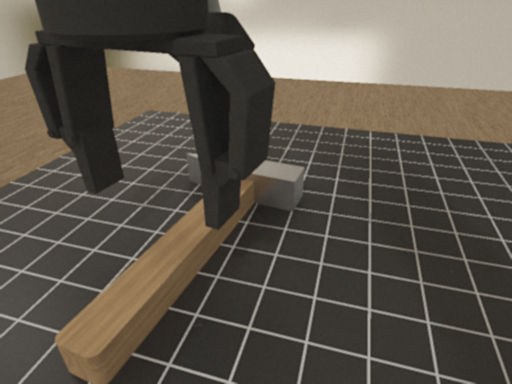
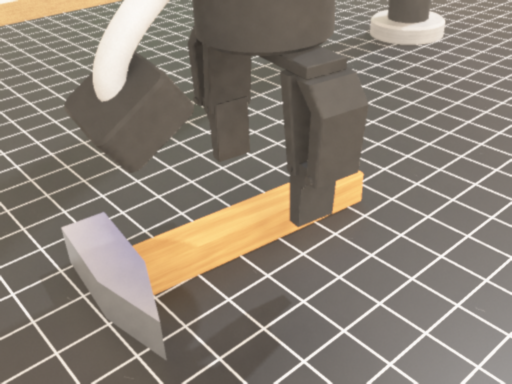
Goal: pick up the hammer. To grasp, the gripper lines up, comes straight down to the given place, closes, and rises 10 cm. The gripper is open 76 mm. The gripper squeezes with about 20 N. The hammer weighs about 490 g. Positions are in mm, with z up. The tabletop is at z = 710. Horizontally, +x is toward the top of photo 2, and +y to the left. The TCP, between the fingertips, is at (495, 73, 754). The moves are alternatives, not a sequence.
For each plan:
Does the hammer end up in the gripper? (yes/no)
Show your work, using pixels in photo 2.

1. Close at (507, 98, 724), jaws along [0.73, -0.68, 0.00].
Open fingertips: (183, 242) and (268, 190)
Their height above the table: 14 mm
Way in: a finger hits the hammer at (278, 188).
Answer: no

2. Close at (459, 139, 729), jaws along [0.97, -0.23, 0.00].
Open fingertips: (122, 304) and (175, 219)
Their height above the table: 19 mm
Way in: a finger hits the hammer at (141, 297).
Answer: no
